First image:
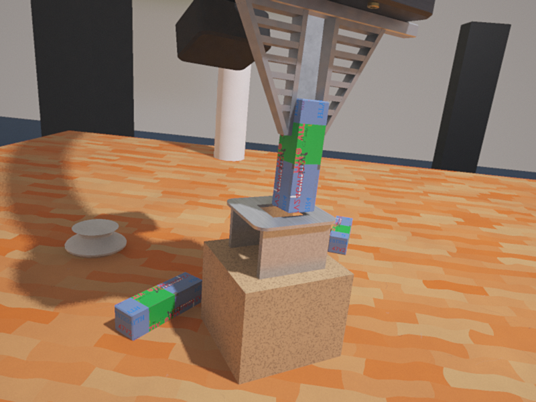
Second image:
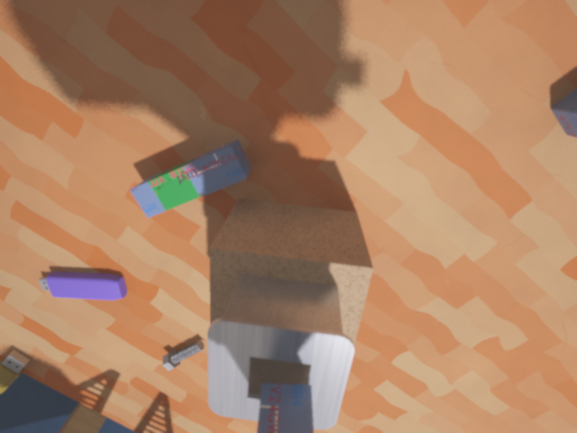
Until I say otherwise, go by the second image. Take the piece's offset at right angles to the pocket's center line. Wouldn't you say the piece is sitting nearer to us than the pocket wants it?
No
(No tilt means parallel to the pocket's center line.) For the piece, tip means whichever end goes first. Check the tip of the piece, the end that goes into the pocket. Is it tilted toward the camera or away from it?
Away from it
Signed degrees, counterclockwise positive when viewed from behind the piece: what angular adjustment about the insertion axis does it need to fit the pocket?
-4
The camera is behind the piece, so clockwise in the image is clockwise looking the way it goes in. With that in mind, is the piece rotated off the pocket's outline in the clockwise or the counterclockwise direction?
It's rotated off in the counterclockwise direction.
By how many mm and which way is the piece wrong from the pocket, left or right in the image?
3.1 mm right
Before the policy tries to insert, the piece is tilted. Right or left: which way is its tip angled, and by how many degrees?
Left, 3 degrees
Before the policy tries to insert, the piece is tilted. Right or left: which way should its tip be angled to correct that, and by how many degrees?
Right, 3 degrees
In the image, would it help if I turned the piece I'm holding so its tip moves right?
Yes
